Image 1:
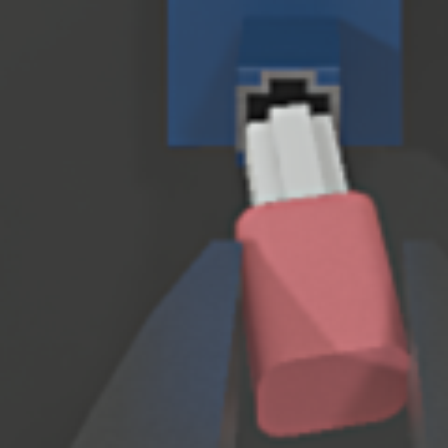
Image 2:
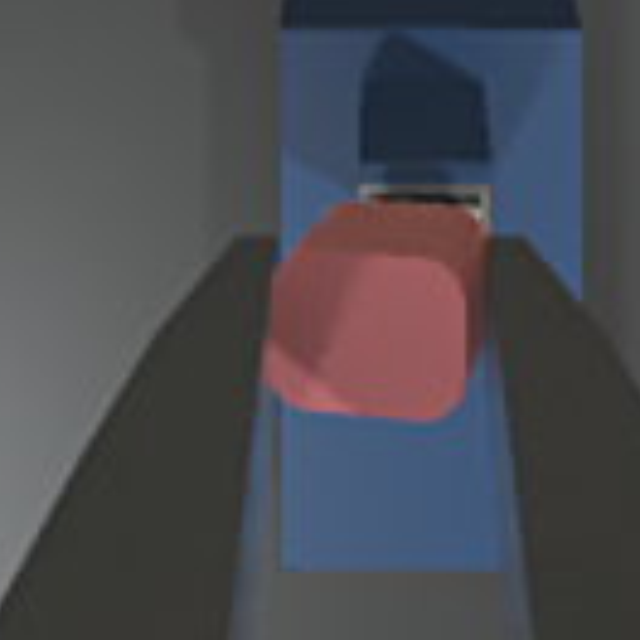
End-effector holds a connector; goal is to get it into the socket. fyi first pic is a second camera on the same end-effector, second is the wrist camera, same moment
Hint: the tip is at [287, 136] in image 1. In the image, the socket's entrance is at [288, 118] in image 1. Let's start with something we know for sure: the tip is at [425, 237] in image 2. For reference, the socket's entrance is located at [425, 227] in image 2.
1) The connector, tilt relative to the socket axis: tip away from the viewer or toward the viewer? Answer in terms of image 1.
Toward

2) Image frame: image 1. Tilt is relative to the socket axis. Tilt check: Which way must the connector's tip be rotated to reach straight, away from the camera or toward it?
The tip must be rotated 19° away from the camera.

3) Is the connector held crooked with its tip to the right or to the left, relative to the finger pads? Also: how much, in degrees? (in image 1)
10 deg left

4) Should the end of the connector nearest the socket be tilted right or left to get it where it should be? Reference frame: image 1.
right
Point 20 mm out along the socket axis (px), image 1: [285, 197]
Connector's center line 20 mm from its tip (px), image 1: [311, 265]
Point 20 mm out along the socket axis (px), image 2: [429, 349]
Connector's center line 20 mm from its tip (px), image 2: [395, 286]
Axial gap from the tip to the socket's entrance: 3.4 mm
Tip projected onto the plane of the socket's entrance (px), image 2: [425, 219]
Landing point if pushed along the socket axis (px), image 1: [288, 124]
